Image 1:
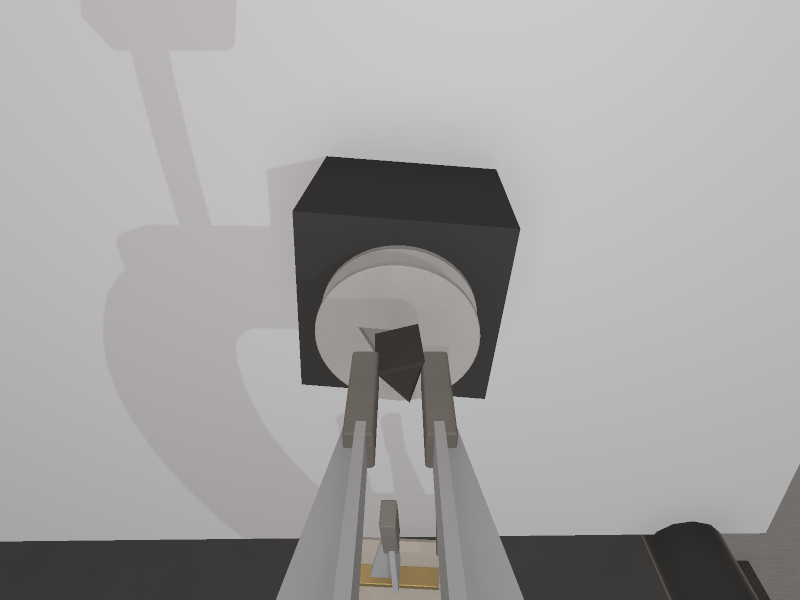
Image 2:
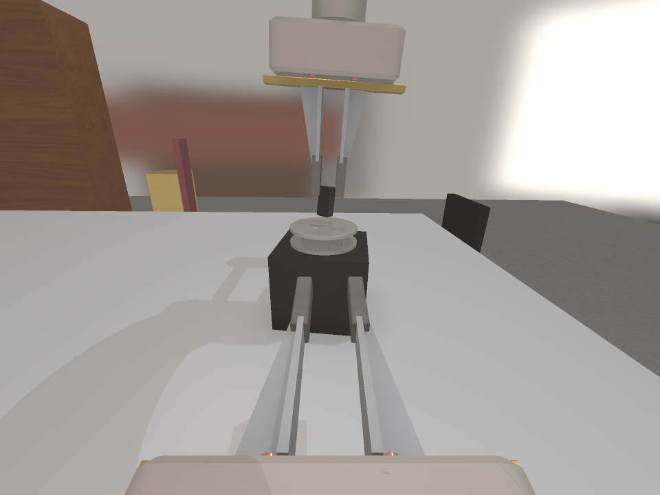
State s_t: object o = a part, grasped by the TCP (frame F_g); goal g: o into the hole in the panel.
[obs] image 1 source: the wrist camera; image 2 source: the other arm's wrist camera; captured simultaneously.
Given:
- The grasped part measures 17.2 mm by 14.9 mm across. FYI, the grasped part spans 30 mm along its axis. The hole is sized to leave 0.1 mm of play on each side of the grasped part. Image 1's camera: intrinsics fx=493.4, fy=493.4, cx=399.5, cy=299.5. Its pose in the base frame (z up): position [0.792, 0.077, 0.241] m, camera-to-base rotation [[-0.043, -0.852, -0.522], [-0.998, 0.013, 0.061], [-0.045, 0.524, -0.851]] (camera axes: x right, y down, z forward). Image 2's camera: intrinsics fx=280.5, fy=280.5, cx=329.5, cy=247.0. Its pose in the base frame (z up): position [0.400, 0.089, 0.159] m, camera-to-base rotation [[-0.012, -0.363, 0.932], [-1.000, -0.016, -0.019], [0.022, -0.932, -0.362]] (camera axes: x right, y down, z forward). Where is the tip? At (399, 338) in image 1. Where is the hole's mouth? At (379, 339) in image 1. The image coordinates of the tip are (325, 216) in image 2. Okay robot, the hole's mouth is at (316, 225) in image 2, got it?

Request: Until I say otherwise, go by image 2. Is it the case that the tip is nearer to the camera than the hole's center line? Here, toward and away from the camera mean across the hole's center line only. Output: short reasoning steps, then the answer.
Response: Image 2: tip at (325, 216), hole at (316, 225)
Image 1: tip at (399, 338), hole at (379, 339)
Let g be the gap along the axis, d the offset away from image 2's camera, and s the offset to the right in image 2
s ≈ 8.9 mm
In image 2 it looks 9.3 mm out along the axis: 0.96 g + 0.29 d = 9.3
In image 1 it looks -1.4 mm out along the axis: 0.6 g - 0.79 d - 0.15 s = -1.4
Solving: g = 7.9 mm, d = 6.1 mm
So: no
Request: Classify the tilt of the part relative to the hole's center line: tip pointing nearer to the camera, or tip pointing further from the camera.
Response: nearer
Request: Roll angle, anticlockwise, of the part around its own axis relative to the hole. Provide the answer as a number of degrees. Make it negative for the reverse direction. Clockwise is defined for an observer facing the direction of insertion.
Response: 17
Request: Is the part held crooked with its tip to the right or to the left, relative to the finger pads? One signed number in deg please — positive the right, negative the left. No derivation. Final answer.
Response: -3
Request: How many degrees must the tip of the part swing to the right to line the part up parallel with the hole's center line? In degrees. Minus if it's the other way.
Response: 6
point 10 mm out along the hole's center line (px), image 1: (377, 354)
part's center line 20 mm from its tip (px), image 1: (401, 365)
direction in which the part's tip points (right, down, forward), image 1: [-0.05, -0.40, 0.92]
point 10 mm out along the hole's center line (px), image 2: (316, 215)
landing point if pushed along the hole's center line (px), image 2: (325, 224)
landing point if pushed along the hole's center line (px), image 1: (400, 327)
